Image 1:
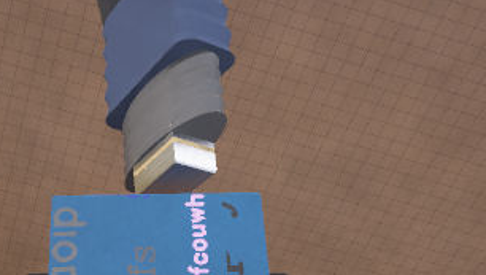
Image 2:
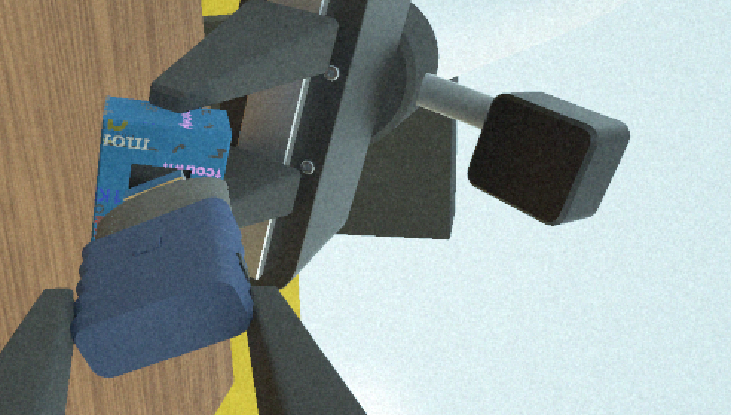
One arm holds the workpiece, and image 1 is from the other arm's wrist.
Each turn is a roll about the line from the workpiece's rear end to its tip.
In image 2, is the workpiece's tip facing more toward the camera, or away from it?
away
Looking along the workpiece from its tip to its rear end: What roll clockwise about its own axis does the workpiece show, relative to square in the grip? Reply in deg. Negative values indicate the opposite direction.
23
